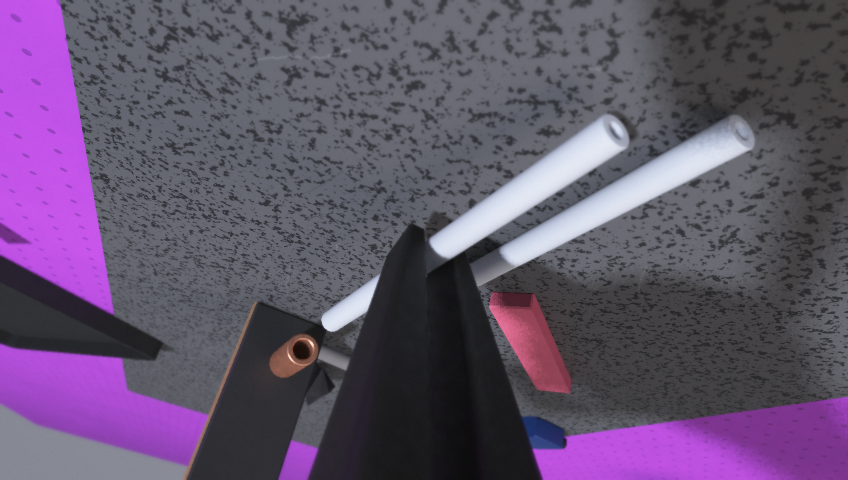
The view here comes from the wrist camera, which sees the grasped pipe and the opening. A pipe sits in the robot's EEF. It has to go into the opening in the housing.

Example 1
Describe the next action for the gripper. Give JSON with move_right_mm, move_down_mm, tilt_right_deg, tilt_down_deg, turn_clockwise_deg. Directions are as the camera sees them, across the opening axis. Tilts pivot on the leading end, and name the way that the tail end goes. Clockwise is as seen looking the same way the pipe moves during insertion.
{"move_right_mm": 1.0, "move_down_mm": 1.9, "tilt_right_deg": -7, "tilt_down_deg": 4, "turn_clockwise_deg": 0}
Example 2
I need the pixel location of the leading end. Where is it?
[331, 320]
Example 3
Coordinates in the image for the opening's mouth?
[303, 349]
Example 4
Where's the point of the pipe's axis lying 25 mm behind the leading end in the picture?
[368, 296]
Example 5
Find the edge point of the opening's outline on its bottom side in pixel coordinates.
[302, 359]
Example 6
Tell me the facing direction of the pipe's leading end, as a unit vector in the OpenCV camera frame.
[-0.55, 0.39, 0.74]
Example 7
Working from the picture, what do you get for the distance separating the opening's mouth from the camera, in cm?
22.3 cm
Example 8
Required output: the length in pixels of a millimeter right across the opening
2.6
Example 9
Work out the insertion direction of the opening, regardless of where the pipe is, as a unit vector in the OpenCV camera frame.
[-0.45, 0.35, 0.82]
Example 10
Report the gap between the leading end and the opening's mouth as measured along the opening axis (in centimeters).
3.64
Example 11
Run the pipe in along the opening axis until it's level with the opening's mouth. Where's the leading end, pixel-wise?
[301, 344]
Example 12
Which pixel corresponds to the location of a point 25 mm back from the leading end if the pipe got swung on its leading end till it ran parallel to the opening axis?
[359, 300]
